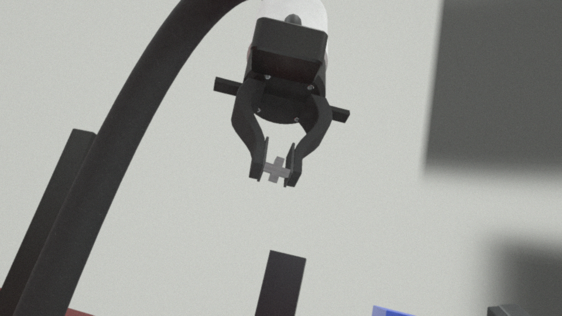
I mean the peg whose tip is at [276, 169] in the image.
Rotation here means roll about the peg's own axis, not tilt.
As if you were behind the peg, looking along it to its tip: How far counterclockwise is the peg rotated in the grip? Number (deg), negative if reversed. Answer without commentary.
6
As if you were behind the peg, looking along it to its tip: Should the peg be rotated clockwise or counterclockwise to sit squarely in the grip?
clockwise
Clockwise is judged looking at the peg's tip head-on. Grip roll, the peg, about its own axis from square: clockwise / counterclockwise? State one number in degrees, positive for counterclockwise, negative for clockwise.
-6
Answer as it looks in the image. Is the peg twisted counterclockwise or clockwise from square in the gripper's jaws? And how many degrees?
6° clockwise
